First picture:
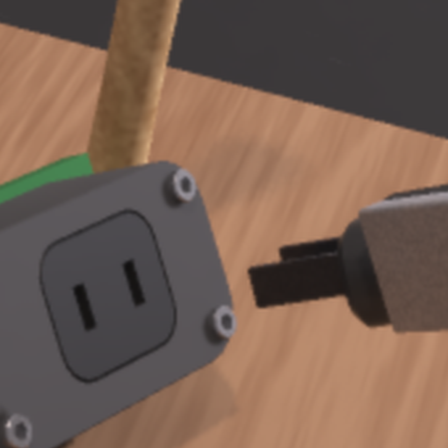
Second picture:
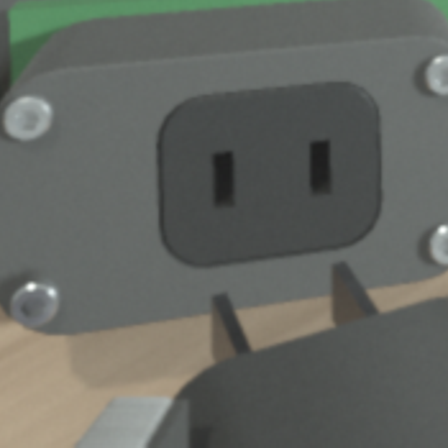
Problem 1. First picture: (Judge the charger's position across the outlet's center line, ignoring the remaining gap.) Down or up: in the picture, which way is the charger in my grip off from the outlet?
down
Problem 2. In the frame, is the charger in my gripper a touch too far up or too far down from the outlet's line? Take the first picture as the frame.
down
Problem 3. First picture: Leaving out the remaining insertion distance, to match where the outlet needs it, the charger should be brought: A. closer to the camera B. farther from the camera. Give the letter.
A
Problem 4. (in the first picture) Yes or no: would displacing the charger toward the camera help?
Yes
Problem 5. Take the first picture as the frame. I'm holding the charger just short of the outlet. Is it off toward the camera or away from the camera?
It's off away from the camera.
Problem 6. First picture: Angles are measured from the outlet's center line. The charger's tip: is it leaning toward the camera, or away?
toward
